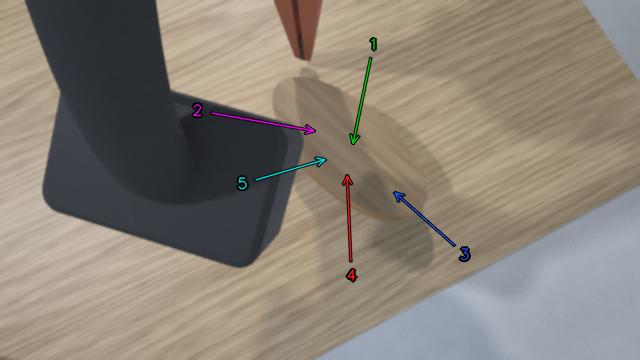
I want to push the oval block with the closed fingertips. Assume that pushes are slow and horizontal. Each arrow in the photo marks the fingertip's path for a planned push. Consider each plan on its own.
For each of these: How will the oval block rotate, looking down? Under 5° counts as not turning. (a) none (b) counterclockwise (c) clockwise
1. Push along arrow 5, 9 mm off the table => a
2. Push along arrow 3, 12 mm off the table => a
